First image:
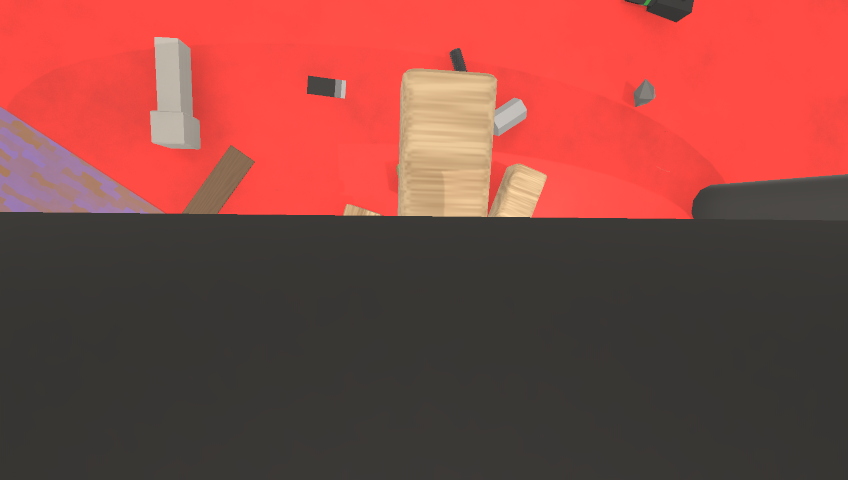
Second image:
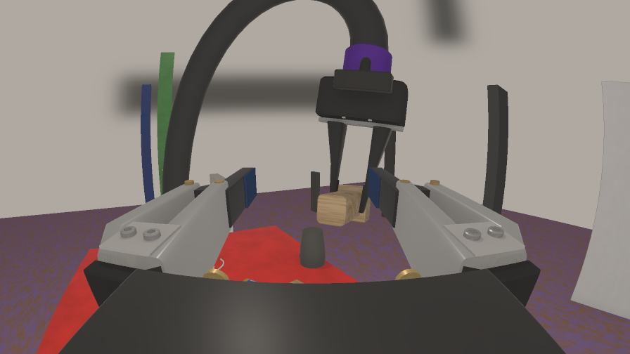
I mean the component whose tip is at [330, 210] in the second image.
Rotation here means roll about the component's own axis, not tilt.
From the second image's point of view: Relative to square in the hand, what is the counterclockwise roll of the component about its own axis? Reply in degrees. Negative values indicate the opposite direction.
6
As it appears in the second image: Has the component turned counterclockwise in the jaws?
Yes
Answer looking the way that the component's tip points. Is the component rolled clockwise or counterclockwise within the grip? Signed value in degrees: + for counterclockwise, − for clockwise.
-6
